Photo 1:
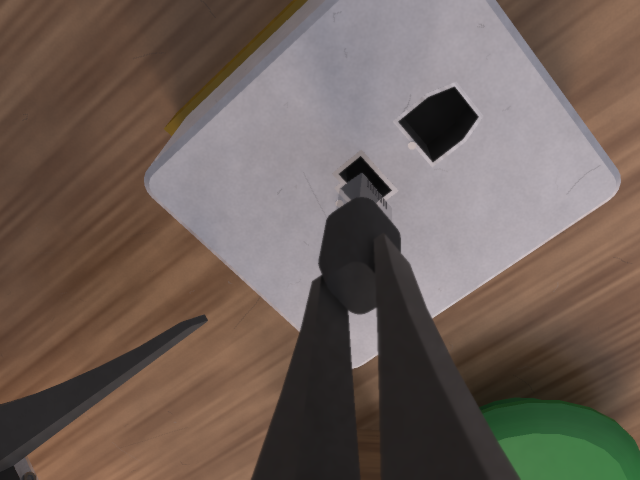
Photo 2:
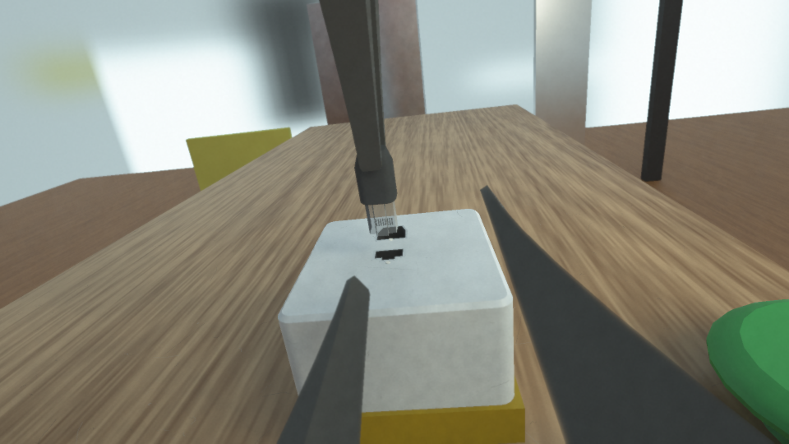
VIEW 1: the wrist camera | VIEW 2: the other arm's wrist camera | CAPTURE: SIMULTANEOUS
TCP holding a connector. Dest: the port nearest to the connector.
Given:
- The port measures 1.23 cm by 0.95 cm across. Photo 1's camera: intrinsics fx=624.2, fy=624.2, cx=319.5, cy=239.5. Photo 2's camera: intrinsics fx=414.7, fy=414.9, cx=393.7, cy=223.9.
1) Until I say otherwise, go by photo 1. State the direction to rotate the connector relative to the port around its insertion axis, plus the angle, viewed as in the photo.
counterclockwise, 2.8°

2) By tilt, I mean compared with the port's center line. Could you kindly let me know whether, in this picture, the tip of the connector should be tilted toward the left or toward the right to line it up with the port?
The tip should be tilted toward the left.

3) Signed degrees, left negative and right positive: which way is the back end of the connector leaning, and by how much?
-4.7°

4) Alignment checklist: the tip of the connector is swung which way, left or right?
right

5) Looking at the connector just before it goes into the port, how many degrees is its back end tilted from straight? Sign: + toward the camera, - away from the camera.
-3.1°

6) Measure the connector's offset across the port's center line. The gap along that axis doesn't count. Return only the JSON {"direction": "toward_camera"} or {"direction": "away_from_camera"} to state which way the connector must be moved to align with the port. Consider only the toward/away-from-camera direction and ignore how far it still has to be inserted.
{"direction": "away_from_camera"}
